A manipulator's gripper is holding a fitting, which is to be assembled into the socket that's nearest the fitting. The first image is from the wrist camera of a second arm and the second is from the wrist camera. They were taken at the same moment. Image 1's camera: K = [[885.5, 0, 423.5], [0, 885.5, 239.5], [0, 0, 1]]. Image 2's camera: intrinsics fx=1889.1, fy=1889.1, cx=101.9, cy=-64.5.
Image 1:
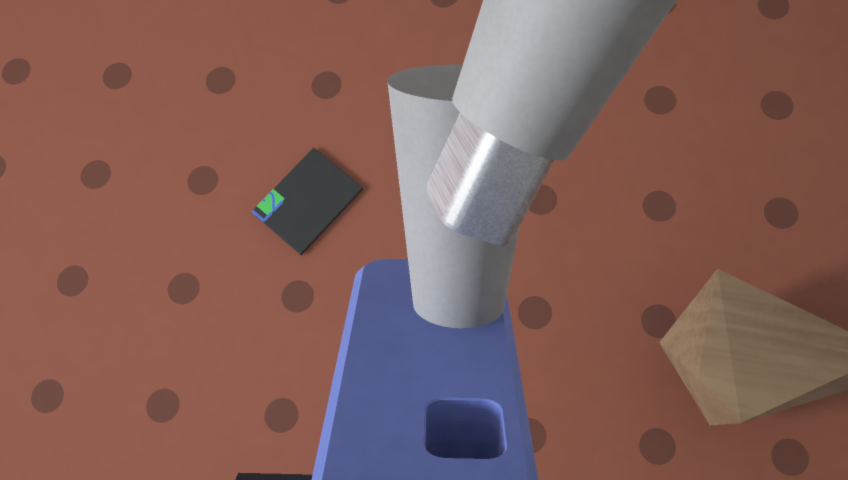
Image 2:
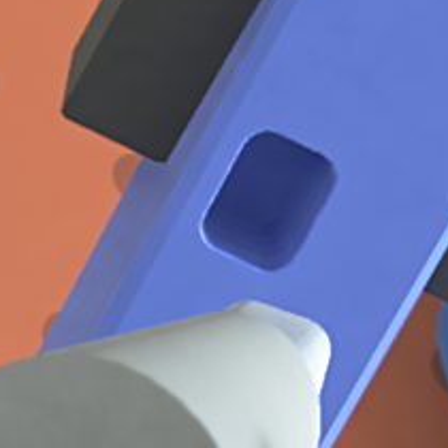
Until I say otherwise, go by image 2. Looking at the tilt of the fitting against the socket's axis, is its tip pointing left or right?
right
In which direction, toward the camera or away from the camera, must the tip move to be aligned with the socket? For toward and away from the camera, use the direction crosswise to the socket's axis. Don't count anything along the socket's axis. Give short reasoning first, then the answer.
Image 2: tip at (264, 381), socket at (268, 202)
Image 1: tip at (466, 215), socket at (464, 426)
Let g be the gap along the axis, d the offset away from image 2's camera, and s the offset to the right in image 2
s ≈ -4.2 mm
In image 2 it looks 15.6 mm out along the axis: 0.36 g + 0.93 d + 0.03 s = 15.6
In image 1 it looks 27.5 mm out along the axis: 0.83 g + 0.41 d - 0.37 s = 27.5
Solving: g = 28.3 mm, d = 5.9 mm
=> toward
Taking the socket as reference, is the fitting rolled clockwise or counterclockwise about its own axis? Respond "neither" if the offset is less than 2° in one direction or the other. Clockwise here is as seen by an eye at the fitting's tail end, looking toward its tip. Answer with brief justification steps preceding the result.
Across its tip, its midline runs from (214, 363) to (315, 399)
Matched to the socket, that would run from (218, 351) to (310, 411)
So it's rolled about 14° counterclockwise
=> counterclockwise
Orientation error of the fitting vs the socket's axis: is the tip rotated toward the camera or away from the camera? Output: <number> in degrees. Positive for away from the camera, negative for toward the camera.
16
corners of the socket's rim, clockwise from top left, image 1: (426, 397), (499, 399), (506, 458), (425, 456)
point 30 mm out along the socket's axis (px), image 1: (472, 222)
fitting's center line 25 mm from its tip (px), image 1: (551, 43)
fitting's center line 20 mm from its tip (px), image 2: (204, 438)
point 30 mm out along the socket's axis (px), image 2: (298, 322)
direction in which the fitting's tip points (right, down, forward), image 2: [0.32, -0.01, 0.95]
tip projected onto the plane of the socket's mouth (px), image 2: (241, 261)
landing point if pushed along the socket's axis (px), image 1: (459, 398)
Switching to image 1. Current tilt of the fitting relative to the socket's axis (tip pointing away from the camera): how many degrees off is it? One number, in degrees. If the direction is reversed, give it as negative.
1
